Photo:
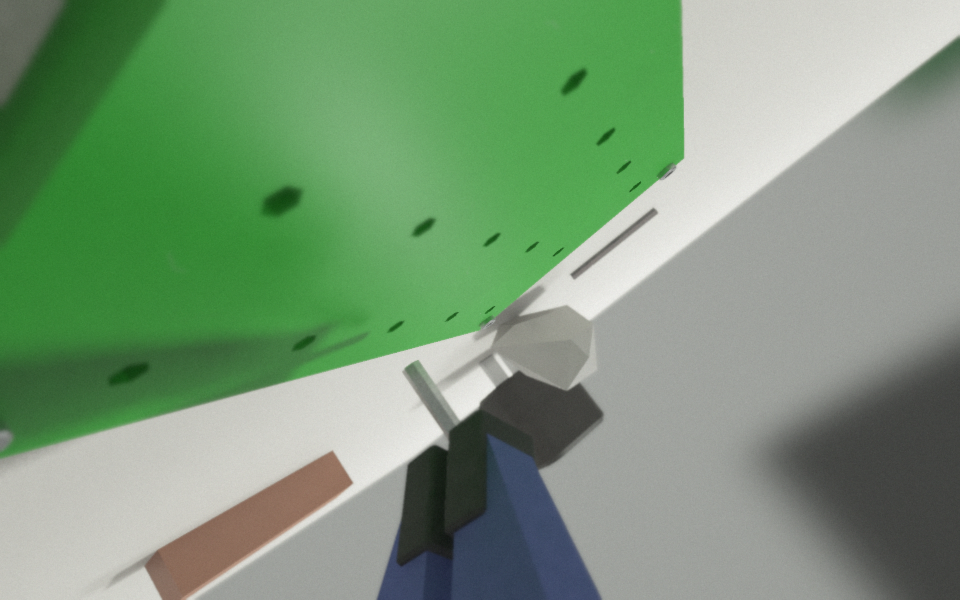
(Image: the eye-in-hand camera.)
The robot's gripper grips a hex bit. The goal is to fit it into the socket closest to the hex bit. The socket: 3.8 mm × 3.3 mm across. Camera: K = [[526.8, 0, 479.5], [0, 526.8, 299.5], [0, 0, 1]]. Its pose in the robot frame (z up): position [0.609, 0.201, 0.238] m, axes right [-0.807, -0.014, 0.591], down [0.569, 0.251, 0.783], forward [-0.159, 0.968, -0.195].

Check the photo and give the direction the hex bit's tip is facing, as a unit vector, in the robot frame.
[-0.01, -0.03, -1.00]
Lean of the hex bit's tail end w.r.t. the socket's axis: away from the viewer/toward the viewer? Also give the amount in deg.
away, 2 degrees
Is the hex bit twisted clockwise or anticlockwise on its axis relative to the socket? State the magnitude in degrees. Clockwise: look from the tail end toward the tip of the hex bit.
anticlockwise, 10 degrees
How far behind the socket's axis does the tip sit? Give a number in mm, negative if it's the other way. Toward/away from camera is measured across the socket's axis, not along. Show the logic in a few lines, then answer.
Tip at [409, 365], socket at [395, 326]
Gap along the axis ≈ 7.4 mm
Pushed straight in, it lands at [384, 329]
Its miss has a component of 4.6 px toward the viewer
Scale that way ≈ 1.5 px/mm
Offset = 4.6 / 1.5 = 3.1 mm
=> -3.1
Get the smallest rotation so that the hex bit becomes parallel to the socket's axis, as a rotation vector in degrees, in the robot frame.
[2, -1, 0]
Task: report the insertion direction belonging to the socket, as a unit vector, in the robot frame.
[0.00, 0.00, -1.00]
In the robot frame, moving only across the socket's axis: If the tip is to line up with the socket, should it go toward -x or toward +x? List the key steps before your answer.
Move to the right ≈ 1.7 mm, along [-1.00, 0.01, 0.00]
Move away from the viewer ≈ 3.1 mm, along [0.01, 1.00, 0.00]
x: 1.7 × -1.0 + 3.1 × 0.01 = -1.7 mm
=> -x
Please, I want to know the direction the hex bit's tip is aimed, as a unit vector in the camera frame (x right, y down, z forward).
[-0.58, -0.80, 0.17]
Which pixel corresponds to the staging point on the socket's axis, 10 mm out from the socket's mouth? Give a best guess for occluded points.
[429, 374]
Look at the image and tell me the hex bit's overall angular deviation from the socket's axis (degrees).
2 degrees
